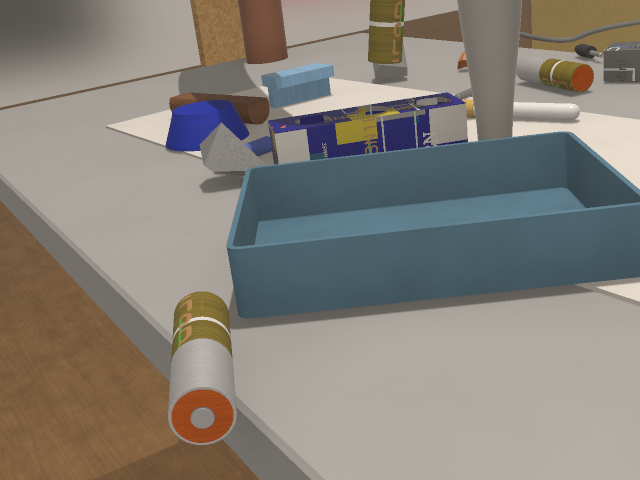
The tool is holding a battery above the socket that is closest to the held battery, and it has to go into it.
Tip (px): (384, 61)
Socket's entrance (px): (371, 110)
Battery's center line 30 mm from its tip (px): (387, 11)
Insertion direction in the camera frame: [0.12, 0.92, 0.36]
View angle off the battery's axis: 81 deg
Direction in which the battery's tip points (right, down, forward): [-0.01, 0.93, 0.36]
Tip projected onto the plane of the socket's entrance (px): (388, 106)
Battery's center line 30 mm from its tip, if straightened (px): (380, 12)
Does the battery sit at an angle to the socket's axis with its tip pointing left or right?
Left
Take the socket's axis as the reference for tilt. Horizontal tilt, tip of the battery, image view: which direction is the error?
Left
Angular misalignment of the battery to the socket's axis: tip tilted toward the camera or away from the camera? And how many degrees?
Toward, 1 deg
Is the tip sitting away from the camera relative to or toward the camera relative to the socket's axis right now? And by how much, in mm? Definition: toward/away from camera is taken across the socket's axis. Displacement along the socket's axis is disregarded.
Hard to tell from this view: somewhere between 2.0 mm away and 14.0 mm away. I'd look again from closer, or from another side.
